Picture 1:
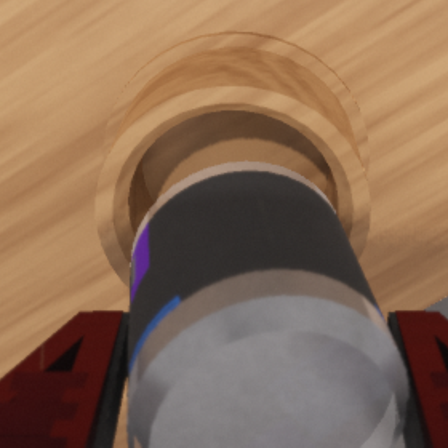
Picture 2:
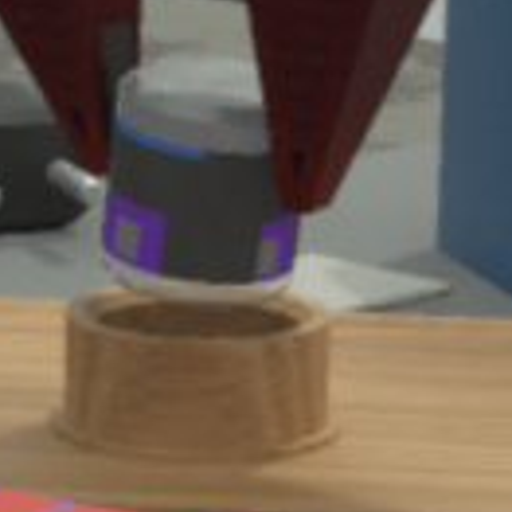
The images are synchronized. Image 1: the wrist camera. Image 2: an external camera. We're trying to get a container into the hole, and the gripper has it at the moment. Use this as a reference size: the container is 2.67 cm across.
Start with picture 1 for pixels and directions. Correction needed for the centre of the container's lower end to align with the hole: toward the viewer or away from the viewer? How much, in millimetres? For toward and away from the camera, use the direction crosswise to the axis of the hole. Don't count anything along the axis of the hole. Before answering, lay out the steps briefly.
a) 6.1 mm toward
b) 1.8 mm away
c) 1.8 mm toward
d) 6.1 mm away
Picture 1: leading end at (237, 248), hole at (232, 214)
Picture 2: leading end at (193, 280), hole at (197, 311)
Let g be the gap along the axis, d the offset away from picture 1's camera, and s the offset to the right in picture 1
s ≈ 0.8 mm
In picture 1 it looks 4.0 mm out along the axis: 0.52 g + 0.85 d - 0.01 s = 4.0
In picture 2 it looks 4.2 mm out along the axis: 0.97 g - 0.17 d - 0.16 s = 4.2
Solving: g = 4.8 mm, d = 1.8 mm
Final answer: c
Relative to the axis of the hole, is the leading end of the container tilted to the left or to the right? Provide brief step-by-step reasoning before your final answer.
Leading end at (237, 248)
20 mm back along its center line: (261, 366)
If it were straight, that would be at (231, 365)
The difference has a component of 29.7 px to the right
At about 9.87 px/mm, that's 29.7 / 9.87 = 3.0 mm
Its rear end leans asin(3.0 / 20) = 9° that way, so its leading end points to the left
Final answer: left
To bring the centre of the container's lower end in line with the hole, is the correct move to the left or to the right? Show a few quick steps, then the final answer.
Leading end at (237, 248), hole at (232, 214)
Gap along the axis ≈ 4.8 mm
Pushed straight in, it lands at (238, 227)
Its miss has a component of 6.0 px to the right
Scale that way ≈ 7.5 px/mm
Offset = 6.0 / 7.5 = 0.8 mm
Final answer: left
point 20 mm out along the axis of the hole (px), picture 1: (226, 317)
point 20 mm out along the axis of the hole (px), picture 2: (200, 168)
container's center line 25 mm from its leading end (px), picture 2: (217, 105)
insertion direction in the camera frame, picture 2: [-0.02, 0.96, 0.29]
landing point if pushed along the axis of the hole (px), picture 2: (193, 314)
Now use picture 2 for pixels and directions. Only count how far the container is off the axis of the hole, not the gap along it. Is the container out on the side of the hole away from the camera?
No
